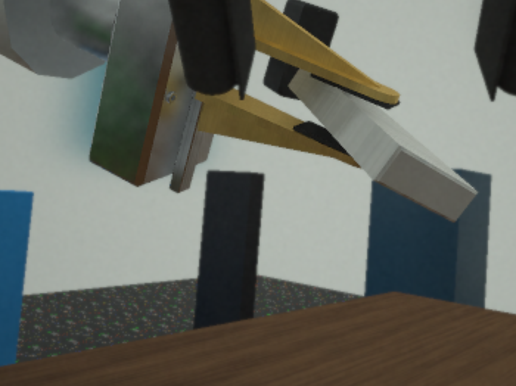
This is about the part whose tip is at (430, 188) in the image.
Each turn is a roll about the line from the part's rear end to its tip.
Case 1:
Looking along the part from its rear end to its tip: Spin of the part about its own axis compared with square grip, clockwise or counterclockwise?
counterclockwise

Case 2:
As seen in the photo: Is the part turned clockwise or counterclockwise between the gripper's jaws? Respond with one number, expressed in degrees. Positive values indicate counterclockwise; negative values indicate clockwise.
-17

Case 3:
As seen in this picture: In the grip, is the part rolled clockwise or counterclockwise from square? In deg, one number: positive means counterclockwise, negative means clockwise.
-17
